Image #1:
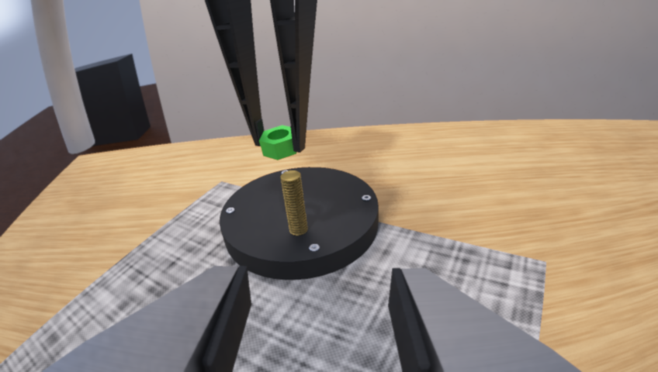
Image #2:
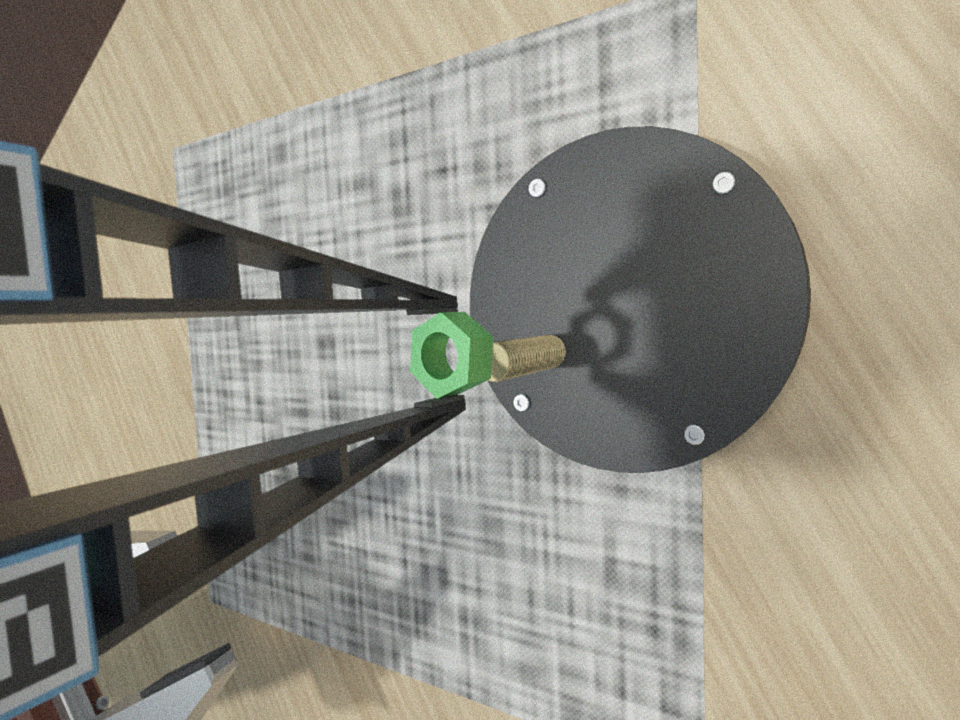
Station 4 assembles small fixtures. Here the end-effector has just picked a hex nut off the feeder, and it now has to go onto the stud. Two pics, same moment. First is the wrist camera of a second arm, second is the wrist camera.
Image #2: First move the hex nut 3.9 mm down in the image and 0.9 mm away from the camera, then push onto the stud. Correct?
No. Swing the hex nut's back end 4 deg toward the camera, pivoting on its leading end. Then make that move, and push it straight on.

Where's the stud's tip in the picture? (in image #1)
(290, 175)

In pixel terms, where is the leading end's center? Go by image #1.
(281, 150)

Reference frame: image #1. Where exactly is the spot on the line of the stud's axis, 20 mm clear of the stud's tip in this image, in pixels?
(285, 143)

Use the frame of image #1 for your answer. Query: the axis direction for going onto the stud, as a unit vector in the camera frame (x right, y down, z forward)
[0.07, 0.85, 0.53]

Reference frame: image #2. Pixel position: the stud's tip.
(491, 362)

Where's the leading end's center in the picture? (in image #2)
(463, 353)

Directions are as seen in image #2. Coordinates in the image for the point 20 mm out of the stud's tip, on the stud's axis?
(452, 369)

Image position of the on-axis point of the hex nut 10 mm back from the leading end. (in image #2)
(439, 355)

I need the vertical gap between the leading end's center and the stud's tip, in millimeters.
15.2

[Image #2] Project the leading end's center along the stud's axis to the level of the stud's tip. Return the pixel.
(492, 348)

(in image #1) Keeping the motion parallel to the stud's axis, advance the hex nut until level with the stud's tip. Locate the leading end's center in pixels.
(285, 173)

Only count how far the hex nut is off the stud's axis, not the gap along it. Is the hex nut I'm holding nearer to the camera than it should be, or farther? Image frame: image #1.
It's farther than it should be.

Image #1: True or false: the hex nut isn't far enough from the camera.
False

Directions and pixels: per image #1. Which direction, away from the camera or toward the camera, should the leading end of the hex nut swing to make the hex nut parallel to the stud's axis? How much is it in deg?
3 deg toward

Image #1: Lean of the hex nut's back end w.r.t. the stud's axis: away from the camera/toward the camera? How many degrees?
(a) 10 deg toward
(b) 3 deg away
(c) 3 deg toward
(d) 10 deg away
c
